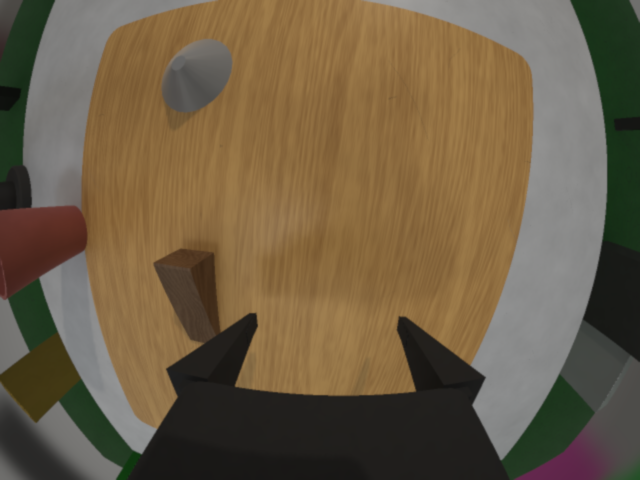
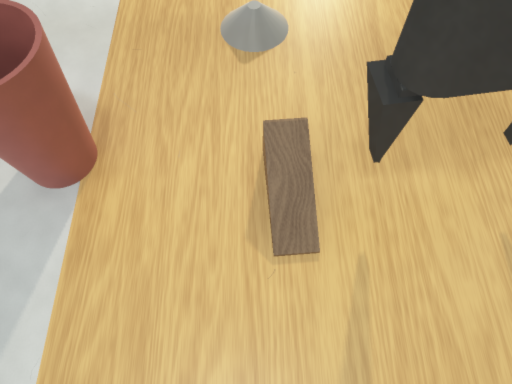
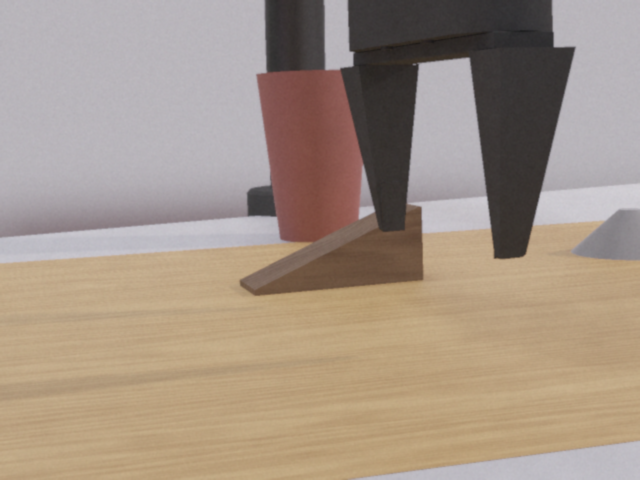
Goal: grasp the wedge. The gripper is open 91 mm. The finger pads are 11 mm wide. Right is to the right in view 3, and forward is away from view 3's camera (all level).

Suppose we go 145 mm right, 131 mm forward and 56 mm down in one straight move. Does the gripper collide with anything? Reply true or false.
true
